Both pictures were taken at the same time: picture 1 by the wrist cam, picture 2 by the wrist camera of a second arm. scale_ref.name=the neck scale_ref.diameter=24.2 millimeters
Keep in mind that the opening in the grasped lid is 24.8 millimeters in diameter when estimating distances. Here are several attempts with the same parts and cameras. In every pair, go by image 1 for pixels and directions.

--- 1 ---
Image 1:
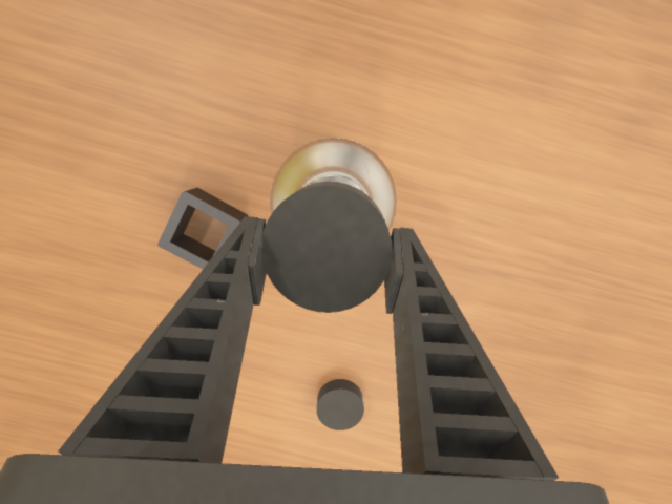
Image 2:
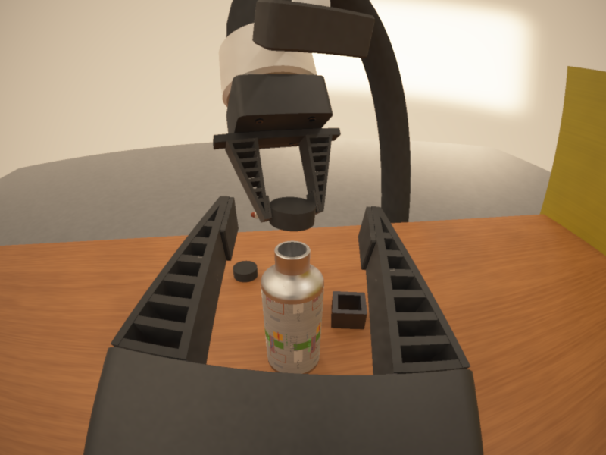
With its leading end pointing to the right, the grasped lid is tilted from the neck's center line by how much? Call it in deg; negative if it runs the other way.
3
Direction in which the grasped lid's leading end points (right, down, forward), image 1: [0.04, -0.26, 0.97]

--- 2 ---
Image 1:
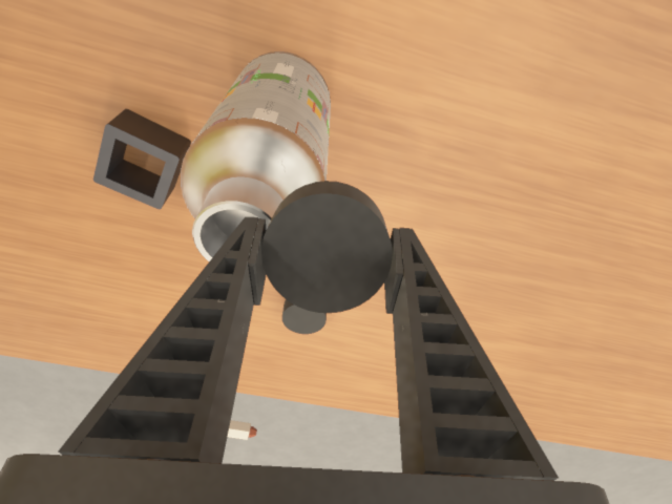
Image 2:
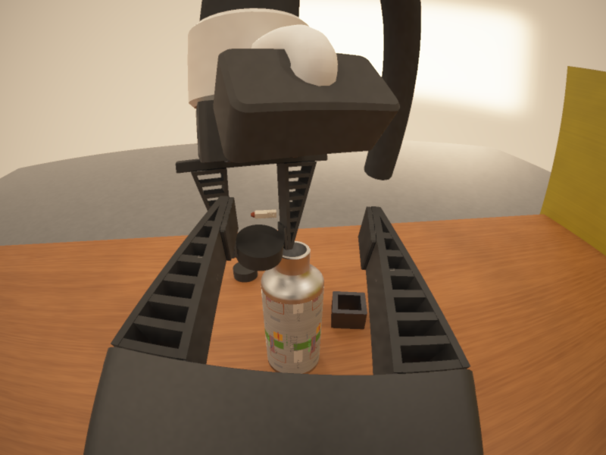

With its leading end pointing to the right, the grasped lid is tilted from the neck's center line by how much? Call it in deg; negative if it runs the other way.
3
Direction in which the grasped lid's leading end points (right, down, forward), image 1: [0.00, -0.41, 0.91]
